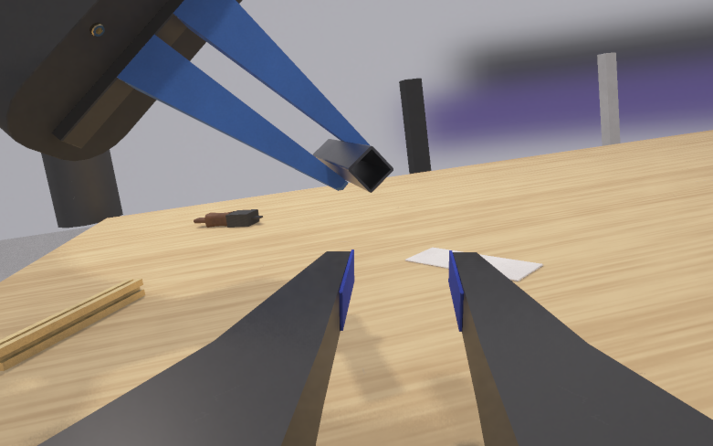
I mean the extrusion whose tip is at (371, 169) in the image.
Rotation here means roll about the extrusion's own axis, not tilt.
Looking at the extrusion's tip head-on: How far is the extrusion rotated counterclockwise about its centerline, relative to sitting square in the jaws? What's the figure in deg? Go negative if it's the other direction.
-7

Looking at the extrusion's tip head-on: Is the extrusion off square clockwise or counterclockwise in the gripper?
clockwise
